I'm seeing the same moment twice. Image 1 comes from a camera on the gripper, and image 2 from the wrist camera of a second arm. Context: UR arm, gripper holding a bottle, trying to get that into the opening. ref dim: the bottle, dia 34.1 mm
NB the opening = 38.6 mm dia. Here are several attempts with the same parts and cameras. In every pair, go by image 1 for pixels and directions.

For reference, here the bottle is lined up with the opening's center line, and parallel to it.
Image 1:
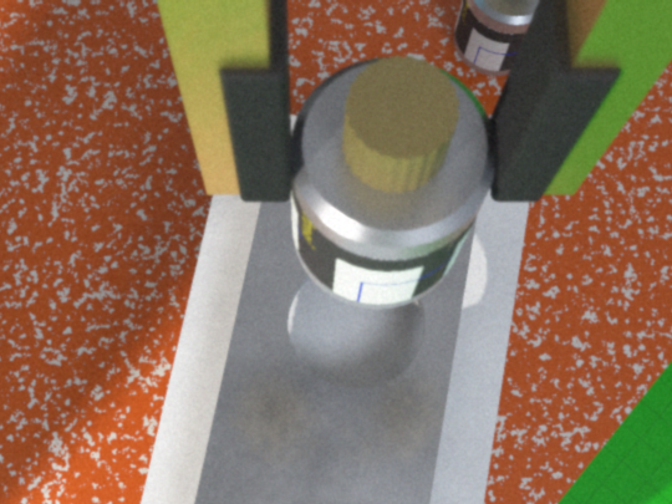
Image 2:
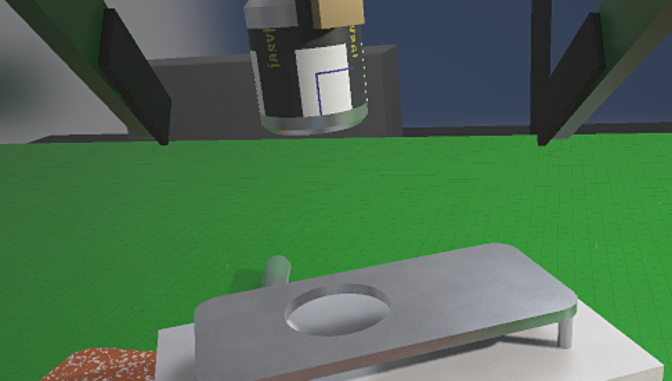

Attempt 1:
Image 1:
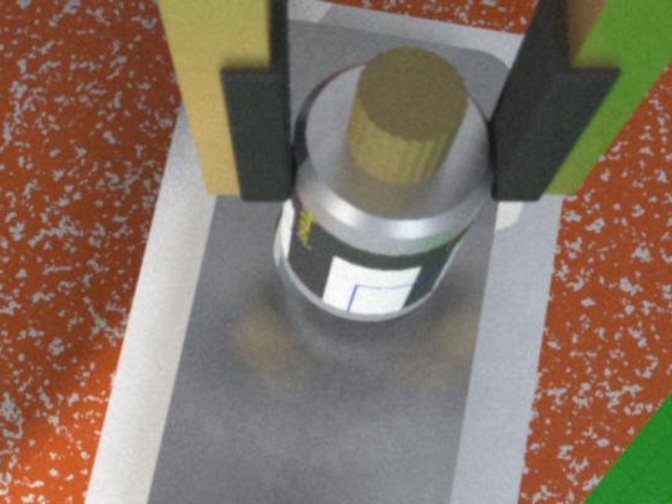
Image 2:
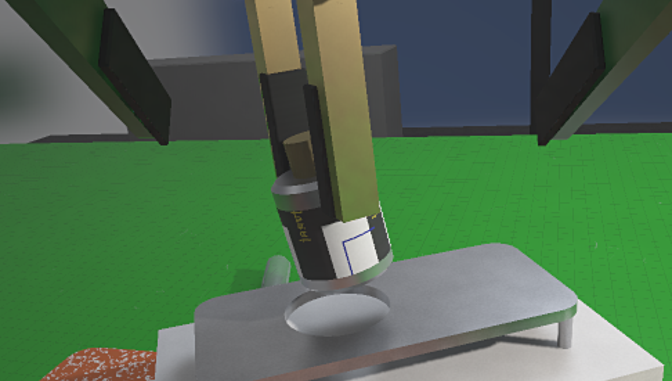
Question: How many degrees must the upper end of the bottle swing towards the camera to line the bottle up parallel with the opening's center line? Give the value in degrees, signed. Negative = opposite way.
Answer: 8.7

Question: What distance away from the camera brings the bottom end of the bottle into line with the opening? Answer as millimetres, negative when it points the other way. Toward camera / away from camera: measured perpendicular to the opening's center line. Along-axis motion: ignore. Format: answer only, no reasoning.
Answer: 5.5

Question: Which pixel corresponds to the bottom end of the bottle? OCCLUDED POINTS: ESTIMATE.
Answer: (362, 247)

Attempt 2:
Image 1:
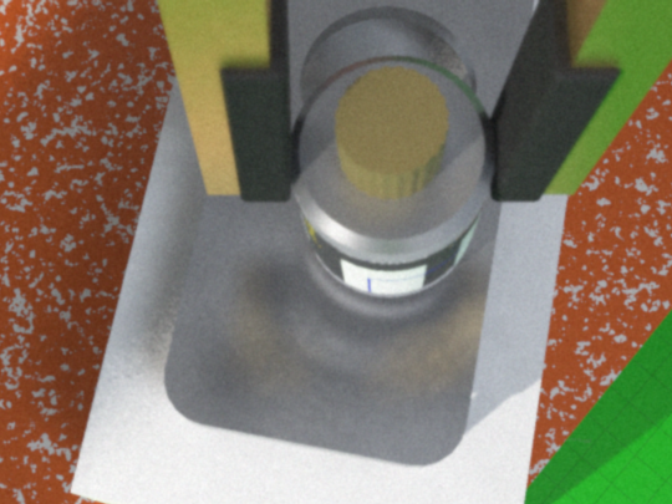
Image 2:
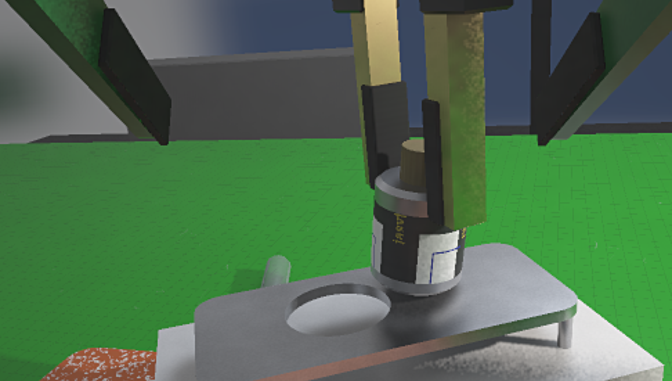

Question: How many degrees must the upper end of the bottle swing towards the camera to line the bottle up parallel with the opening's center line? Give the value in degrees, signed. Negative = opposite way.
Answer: -6.8

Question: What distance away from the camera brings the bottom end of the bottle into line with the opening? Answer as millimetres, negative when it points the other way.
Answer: 31.9

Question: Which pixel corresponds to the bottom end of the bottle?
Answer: (389, 217)

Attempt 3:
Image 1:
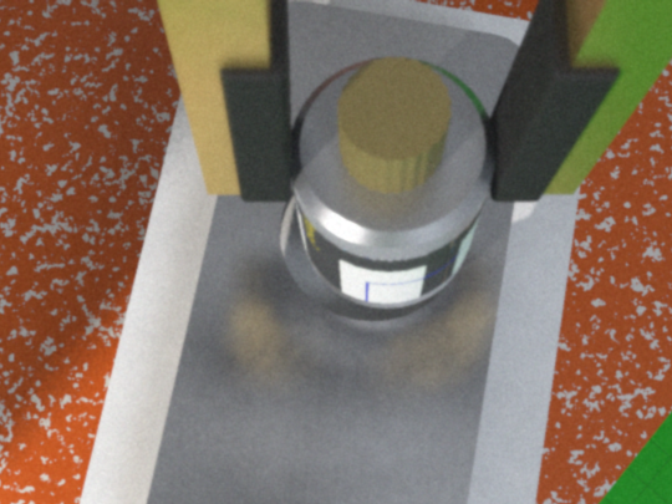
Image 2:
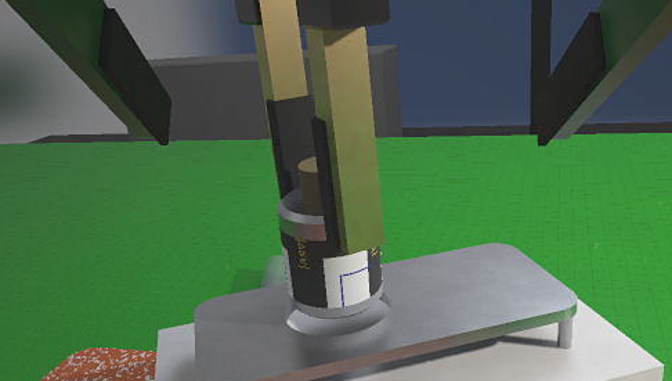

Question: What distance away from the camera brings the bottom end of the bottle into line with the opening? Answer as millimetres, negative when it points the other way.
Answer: 0.3

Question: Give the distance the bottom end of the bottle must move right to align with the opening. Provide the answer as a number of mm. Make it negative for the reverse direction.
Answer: -2.8

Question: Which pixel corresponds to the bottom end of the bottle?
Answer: (385, 231)

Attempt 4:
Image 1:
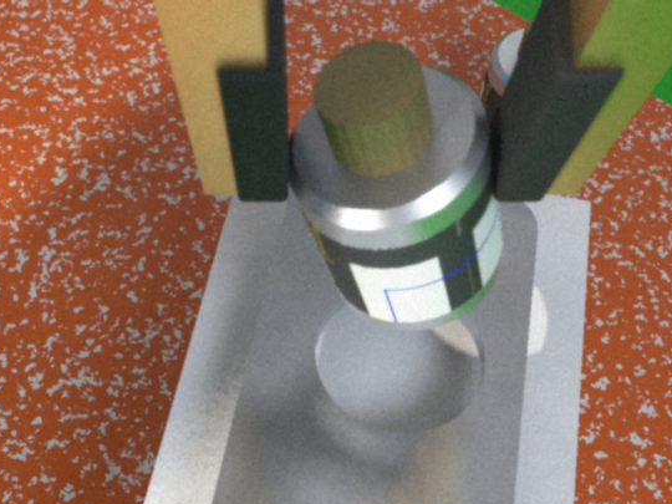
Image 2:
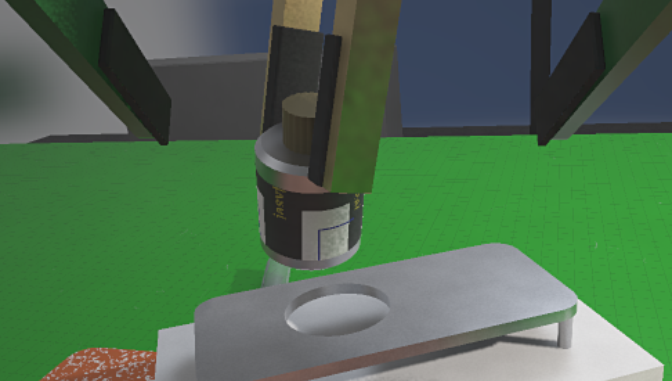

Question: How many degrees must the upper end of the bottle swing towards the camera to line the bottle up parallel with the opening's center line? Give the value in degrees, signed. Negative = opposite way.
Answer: -5.5

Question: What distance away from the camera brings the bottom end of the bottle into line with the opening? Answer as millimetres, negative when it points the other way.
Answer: -6.5

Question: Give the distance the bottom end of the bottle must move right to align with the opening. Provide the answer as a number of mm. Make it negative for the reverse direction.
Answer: 1.6

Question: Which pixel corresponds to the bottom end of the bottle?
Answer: (417, 260)

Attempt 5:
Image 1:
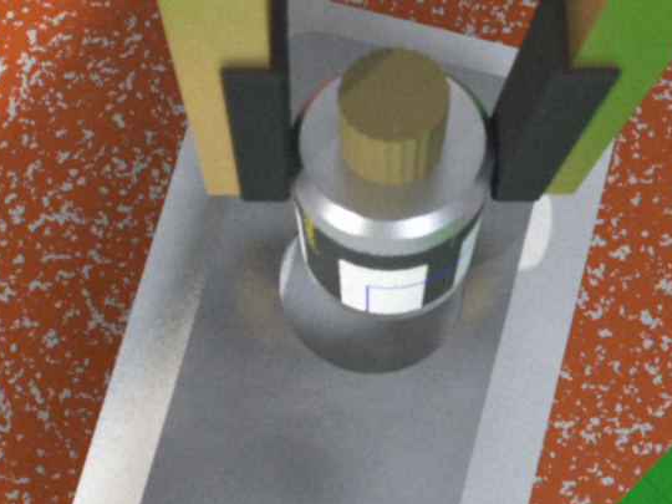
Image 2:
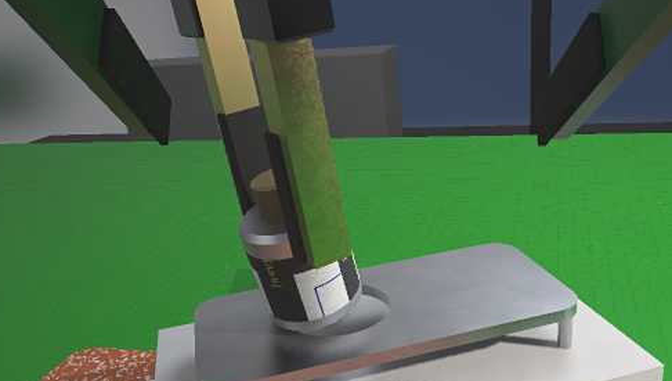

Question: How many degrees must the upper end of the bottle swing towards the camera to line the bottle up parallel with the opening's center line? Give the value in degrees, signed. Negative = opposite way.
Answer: 9.3

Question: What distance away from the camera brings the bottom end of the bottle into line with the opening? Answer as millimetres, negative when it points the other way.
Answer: -7.2

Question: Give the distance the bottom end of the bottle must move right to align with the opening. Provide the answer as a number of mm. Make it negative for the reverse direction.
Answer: -0.6

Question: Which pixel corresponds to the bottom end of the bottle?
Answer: (386, 246)
